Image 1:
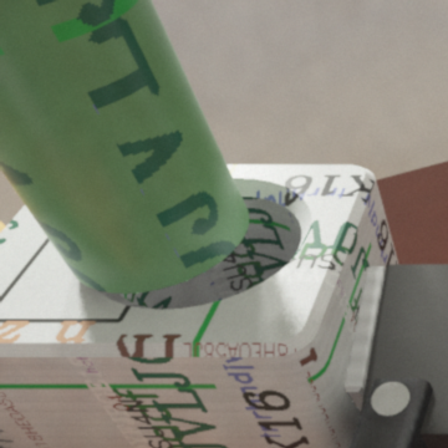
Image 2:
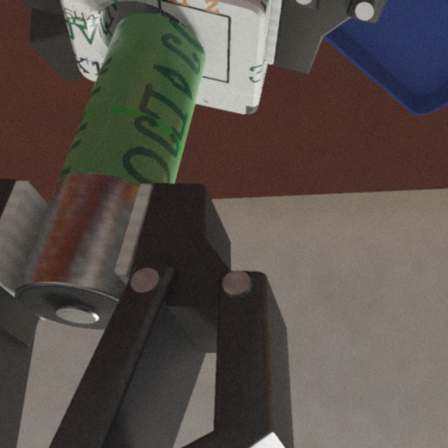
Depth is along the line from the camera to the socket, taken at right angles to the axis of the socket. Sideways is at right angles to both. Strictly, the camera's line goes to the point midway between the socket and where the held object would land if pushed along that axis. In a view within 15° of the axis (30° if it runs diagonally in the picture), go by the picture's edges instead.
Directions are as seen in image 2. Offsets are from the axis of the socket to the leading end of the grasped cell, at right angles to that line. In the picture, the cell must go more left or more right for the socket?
More left
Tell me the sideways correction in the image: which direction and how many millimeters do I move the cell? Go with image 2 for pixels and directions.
Left, 3 mm
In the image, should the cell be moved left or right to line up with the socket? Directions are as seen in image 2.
Left
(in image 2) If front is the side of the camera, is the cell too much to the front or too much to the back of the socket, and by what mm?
Too much to the front, 3 mm.
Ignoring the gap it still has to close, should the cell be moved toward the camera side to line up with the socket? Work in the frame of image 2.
No
